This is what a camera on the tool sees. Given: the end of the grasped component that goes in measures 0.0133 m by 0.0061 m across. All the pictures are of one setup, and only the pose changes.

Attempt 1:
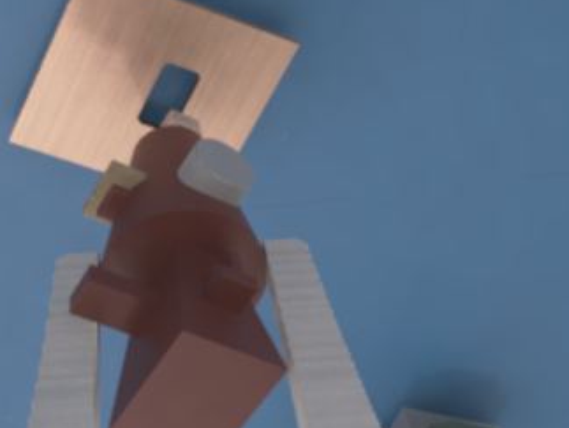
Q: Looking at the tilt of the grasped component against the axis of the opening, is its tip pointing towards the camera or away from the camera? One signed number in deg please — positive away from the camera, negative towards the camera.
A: 0
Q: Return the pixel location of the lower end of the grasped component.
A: (168, 139)

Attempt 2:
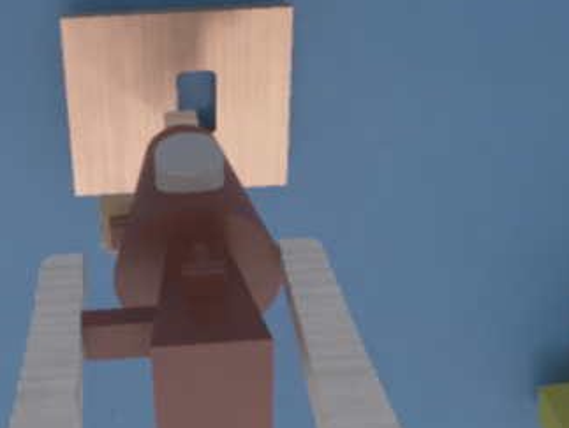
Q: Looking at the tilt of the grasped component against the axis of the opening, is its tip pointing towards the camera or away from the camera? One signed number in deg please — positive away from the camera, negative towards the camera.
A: 0
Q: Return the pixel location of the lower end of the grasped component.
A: (180, 138)

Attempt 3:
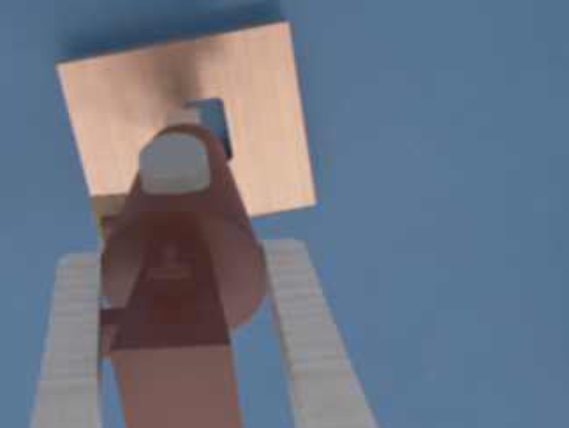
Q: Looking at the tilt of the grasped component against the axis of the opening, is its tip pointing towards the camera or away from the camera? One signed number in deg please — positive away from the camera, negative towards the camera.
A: -3
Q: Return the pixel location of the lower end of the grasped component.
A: (185, 137)

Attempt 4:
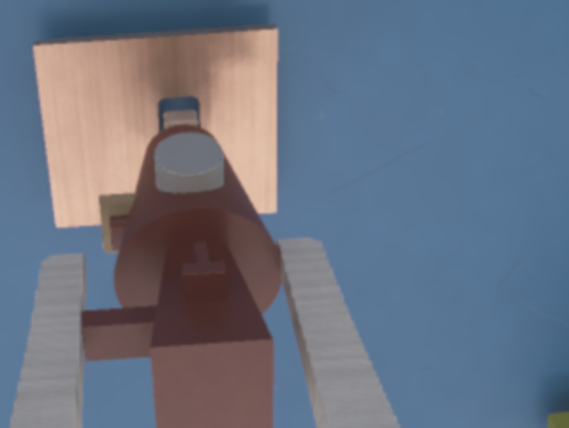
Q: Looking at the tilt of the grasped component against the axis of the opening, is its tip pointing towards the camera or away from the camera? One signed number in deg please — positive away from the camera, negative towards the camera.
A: 0
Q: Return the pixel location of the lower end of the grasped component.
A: (180, 138)

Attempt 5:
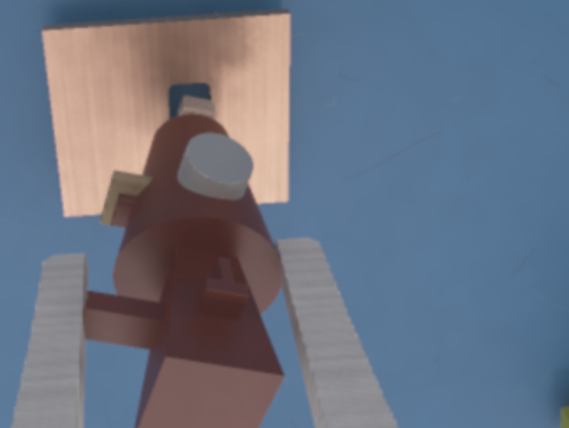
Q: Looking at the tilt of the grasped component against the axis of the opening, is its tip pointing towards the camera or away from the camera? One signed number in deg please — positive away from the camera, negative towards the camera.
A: -6
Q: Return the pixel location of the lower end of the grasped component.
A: (190, 123)
